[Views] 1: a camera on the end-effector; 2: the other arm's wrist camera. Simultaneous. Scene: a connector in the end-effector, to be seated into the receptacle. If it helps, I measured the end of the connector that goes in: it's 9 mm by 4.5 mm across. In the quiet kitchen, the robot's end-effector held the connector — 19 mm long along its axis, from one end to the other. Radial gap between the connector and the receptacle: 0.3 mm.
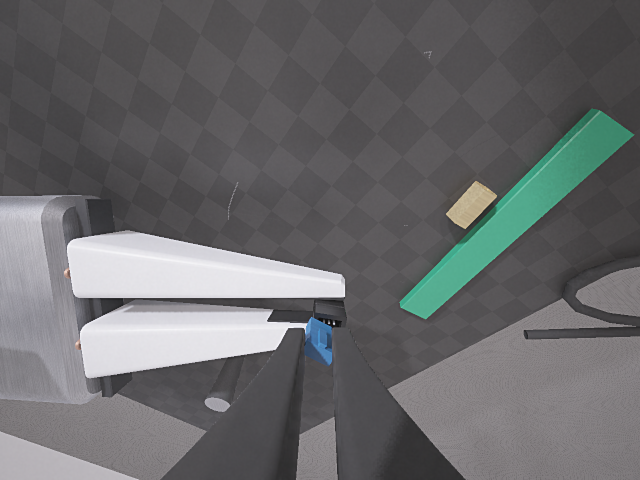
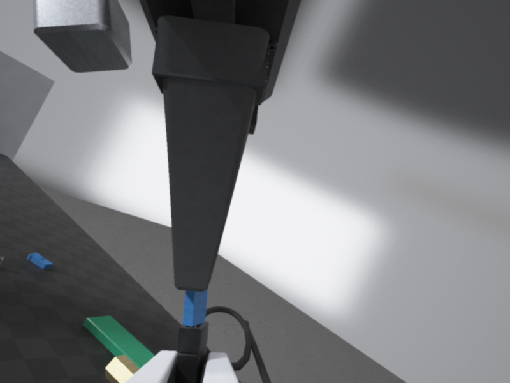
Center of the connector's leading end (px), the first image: (318, 326)
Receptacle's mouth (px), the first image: (329, 324)
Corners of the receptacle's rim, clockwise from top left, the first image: (318, 317), (341, 320), (339, 332), (316, 328)
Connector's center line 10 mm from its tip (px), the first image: (318, 339)
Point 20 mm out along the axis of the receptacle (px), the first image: (330, 353)
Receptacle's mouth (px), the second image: (194, 324)
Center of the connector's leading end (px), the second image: (193, 323)
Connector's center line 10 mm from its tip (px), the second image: (196, 297)
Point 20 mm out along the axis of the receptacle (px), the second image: (199, 273)
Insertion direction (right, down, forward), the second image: [-0.07, 0.99, -0.13]
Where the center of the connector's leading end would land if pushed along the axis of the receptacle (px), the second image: (193, 327)
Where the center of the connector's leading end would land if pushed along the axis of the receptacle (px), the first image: (318, 324)
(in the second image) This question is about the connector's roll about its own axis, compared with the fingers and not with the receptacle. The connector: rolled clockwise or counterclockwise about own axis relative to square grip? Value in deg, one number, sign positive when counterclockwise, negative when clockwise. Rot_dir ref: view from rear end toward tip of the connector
-29
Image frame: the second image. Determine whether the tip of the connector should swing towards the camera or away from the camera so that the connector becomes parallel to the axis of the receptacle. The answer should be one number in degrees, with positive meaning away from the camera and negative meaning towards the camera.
0
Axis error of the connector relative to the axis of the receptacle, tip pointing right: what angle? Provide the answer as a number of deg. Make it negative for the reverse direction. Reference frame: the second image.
0
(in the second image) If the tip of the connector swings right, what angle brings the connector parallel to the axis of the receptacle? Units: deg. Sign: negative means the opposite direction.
0
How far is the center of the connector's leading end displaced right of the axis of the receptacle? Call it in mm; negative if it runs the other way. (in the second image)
-0.4
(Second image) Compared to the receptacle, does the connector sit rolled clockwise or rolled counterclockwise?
Clockwise
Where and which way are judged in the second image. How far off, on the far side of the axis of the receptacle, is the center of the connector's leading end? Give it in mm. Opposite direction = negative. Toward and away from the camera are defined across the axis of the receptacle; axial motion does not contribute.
-4.2
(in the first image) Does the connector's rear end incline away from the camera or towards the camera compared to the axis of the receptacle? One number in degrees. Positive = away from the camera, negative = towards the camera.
0
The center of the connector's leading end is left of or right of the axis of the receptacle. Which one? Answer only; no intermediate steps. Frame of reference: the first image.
Left
